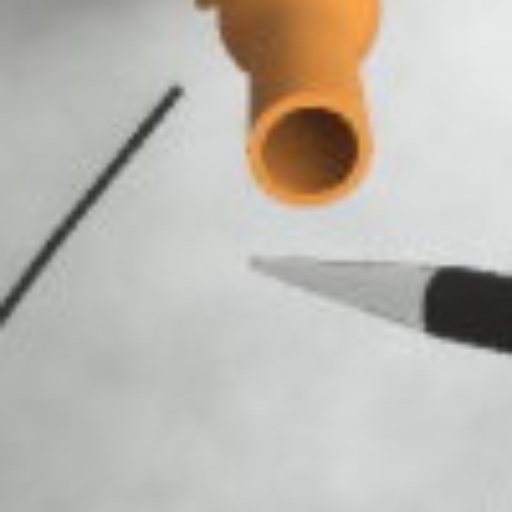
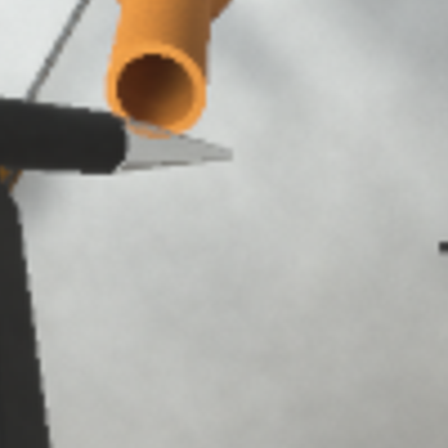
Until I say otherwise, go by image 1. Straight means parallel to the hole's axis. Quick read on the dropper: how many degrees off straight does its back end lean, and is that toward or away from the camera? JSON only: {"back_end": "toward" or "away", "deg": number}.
{"back_end": "toward", "deg": 16}
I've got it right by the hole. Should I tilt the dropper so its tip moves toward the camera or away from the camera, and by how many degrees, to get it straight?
Tip toward the camera, 16°
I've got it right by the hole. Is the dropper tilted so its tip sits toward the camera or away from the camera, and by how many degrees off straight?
Tip away from the camera, 16°
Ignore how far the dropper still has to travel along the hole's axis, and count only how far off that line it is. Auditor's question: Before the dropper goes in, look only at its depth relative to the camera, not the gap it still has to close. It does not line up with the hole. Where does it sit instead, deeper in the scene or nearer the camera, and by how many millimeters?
Deeper in the scene, 9 mm
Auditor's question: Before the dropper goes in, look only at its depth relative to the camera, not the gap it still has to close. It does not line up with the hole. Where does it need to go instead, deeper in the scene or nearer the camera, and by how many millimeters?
Nearer the camera, 9 mm
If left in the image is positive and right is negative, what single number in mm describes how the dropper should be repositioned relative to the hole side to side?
-7 mm
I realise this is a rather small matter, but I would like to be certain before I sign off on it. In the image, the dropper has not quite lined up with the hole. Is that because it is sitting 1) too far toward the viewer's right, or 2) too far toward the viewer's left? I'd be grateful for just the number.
2
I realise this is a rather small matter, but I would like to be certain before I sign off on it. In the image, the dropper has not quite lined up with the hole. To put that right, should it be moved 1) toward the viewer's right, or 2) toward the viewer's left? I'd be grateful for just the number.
1
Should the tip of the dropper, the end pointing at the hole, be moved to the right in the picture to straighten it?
Yes
